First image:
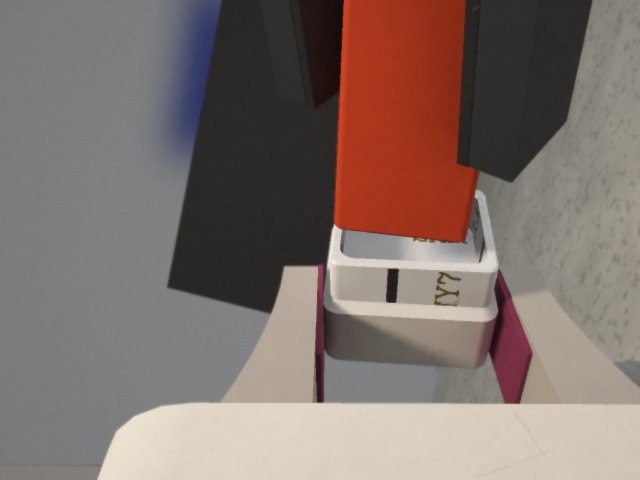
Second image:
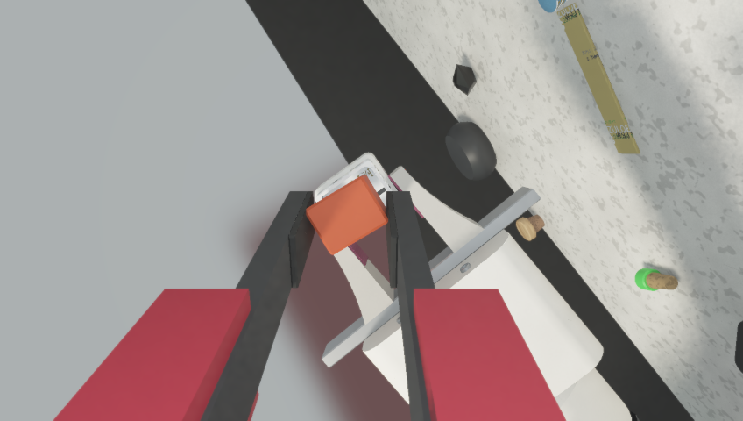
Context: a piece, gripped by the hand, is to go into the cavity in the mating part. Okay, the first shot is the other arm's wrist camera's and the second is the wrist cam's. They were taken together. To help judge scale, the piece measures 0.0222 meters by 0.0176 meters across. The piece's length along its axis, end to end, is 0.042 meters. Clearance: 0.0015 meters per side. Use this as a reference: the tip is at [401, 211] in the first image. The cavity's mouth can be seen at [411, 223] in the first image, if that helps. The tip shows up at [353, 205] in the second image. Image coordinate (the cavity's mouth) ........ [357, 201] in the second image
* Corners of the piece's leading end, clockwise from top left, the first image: [351, 184], [458, 196], [460, 243], [338, 229]
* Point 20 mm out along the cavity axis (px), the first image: [420, 125]
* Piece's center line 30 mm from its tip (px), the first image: [421, 43]
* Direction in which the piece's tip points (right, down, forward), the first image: [-0.01, 0.83, 0.56]
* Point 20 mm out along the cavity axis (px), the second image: [356, 211]
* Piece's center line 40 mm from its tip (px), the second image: [346, 215]
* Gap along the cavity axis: 2.6 mm
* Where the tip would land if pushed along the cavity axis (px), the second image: [353, 204]
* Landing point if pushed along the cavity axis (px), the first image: [400, 223]
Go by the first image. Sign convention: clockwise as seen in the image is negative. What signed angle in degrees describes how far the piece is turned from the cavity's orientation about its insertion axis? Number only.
-4
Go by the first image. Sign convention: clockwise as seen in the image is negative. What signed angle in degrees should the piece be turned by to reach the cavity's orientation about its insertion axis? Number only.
4
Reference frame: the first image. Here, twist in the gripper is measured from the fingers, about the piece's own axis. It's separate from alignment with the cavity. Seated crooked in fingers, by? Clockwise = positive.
-31°
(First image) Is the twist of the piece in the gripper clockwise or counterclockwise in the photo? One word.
counterclockwise
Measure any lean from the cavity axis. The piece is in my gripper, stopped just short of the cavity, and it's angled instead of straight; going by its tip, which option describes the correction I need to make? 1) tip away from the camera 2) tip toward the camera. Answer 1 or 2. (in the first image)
1
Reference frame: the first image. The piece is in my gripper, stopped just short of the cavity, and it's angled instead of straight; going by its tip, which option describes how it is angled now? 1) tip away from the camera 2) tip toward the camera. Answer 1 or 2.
2
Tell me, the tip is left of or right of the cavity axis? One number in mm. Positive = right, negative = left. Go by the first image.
-2.0
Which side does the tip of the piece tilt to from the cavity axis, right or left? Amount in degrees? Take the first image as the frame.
Left, 2 degrees
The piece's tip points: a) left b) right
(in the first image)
a
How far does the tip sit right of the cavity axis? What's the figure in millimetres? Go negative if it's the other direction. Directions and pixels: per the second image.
-1.6
